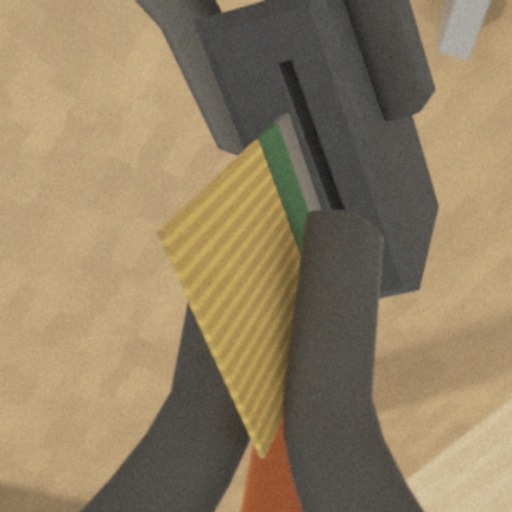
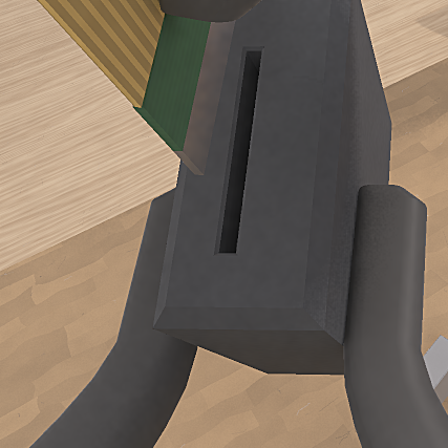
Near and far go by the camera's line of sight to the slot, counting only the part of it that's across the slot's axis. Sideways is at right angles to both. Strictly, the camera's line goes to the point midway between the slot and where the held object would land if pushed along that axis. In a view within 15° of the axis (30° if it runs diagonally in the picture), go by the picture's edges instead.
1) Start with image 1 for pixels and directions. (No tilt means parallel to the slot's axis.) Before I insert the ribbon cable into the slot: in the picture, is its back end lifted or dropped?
Dropped
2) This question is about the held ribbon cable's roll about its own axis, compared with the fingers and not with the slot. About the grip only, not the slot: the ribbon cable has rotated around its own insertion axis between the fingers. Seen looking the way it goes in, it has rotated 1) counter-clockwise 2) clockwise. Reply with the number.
1
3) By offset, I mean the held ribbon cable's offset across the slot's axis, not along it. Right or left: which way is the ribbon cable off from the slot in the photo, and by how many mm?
Right, 0.9 mm
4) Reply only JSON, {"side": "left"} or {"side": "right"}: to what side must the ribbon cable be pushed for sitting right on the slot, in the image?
{"side": "left"}
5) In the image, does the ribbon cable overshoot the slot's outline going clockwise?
Yes.
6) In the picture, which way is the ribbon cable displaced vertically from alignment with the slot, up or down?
Down
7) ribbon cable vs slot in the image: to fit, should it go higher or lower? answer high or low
high
